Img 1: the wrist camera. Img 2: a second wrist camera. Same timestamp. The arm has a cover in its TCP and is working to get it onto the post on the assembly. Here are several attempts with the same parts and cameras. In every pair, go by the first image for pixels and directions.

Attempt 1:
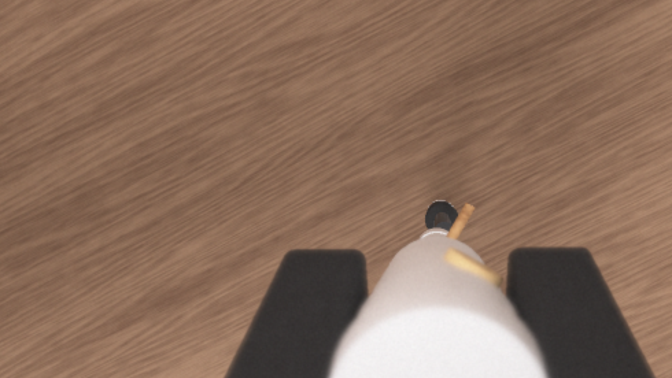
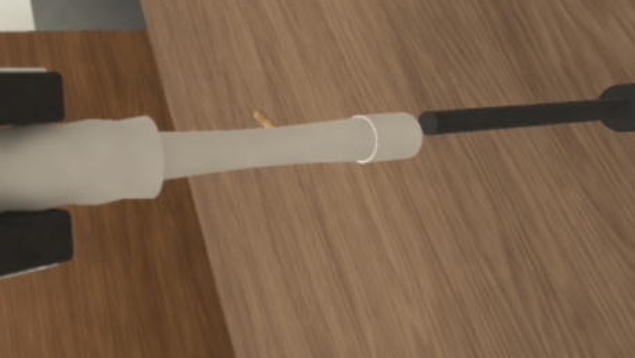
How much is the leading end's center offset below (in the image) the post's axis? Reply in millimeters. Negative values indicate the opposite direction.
3.0

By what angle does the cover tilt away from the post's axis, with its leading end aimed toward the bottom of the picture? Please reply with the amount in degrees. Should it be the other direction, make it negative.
0

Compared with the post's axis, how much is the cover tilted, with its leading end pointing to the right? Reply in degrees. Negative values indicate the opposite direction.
0

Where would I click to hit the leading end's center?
(436, 248)

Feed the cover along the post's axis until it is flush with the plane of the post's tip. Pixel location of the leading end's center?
(436, 244)

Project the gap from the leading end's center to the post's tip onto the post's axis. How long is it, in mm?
9.2 mm

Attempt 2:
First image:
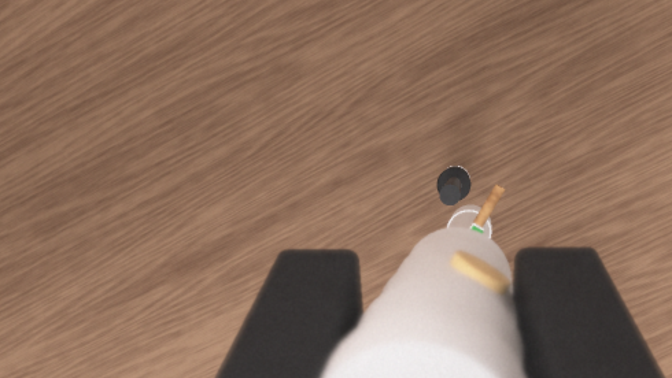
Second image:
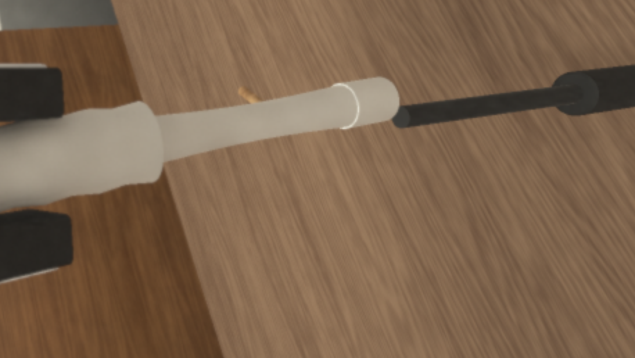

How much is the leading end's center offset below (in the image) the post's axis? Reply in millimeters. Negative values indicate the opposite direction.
6.2

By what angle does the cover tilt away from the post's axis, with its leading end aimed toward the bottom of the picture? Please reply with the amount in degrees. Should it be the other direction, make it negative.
-1

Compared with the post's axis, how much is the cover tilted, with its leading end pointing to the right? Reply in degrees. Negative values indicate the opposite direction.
3

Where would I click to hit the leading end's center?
(470, 225)

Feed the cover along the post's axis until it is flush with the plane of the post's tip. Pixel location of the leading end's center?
(469, 220)

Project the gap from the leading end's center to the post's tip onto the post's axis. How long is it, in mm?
11.3 mm

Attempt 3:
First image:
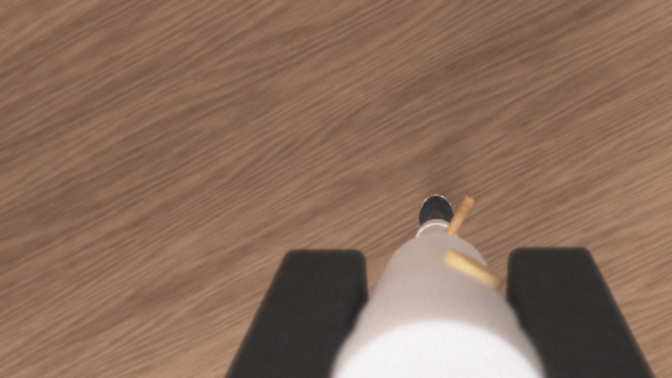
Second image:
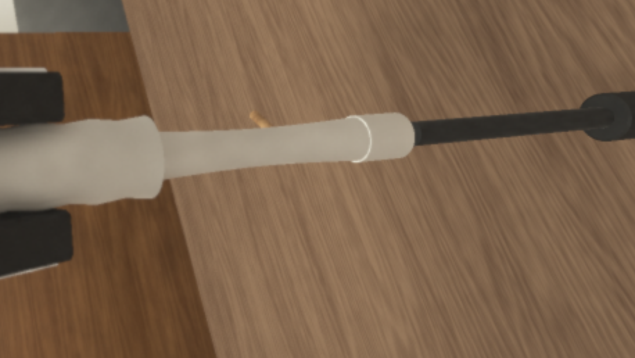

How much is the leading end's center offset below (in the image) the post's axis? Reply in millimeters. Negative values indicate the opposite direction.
0.0

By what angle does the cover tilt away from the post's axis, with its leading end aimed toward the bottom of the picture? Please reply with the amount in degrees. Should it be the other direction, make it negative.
0

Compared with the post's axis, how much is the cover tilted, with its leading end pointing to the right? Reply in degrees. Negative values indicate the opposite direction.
0

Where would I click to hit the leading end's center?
(436, 239)

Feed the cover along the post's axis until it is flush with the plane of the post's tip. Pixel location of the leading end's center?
(436, 237)

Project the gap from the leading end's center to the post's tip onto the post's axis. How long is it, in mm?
3.8 mm

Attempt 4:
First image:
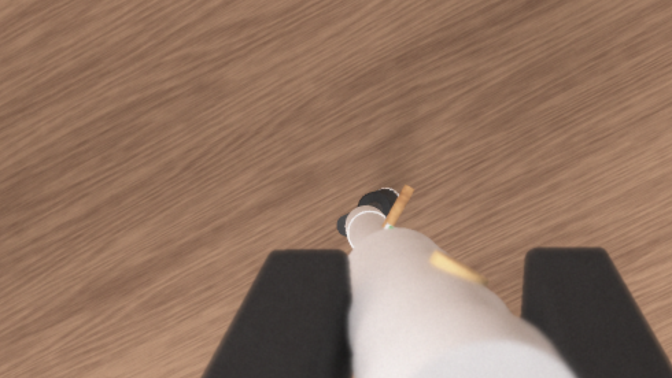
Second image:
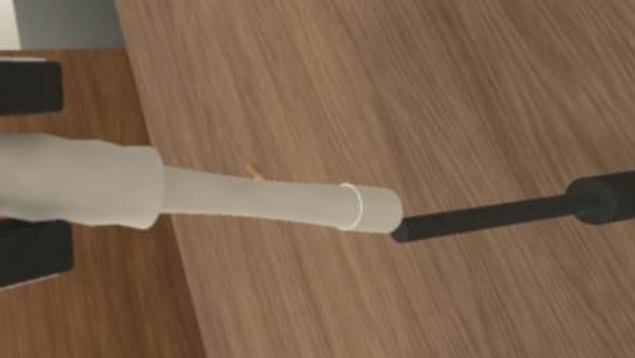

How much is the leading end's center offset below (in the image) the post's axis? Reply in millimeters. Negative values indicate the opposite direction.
-0.2

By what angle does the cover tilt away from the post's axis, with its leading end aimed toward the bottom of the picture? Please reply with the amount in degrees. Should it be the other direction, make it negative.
-2

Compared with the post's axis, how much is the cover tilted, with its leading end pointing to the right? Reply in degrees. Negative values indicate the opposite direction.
-11

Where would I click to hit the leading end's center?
(366, 226)

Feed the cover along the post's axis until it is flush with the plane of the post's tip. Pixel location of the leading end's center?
(367, 224)

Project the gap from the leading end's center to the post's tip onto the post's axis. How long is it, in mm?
3.1 mm
